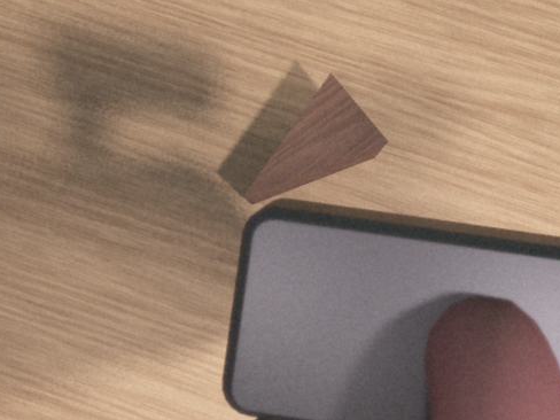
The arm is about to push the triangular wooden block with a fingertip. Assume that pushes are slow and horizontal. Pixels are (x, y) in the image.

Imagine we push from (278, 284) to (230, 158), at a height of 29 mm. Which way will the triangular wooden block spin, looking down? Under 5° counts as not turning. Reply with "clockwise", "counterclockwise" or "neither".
clockwise
